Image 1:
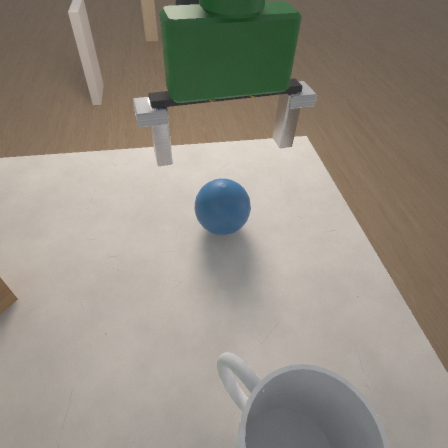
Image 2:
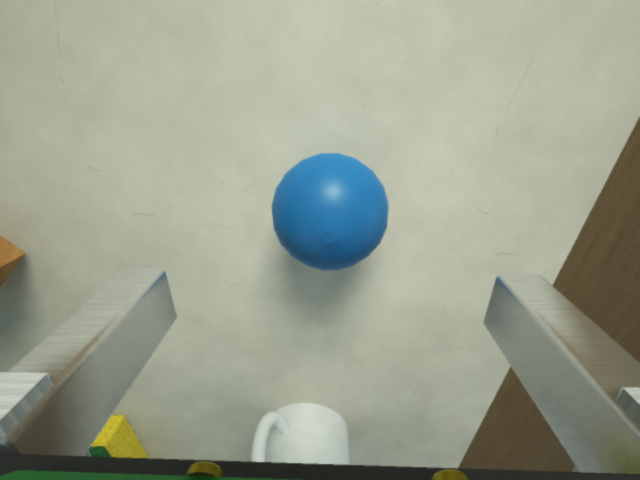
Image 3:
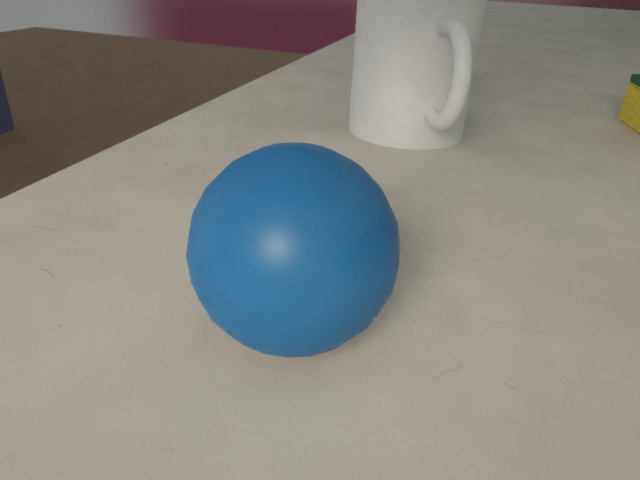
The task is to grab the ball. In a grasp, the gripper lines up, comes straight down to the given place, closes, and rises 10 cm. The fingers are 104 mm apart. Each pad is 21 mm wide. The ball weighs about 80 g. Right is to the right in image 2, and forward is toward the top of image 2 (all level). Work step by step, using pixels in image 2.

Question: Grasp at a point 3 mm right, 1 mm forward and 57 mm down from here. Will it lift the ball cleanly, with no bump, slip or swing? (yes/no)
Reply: Open fingertips: (231, 225) and (442, 227)
Their height above the table: 51 mm
Way in: clear.
The fingers overlap it by 12 mm from their tips.
They meet a corner or a slope.
That's too steep for friction to hold.
Answer: no
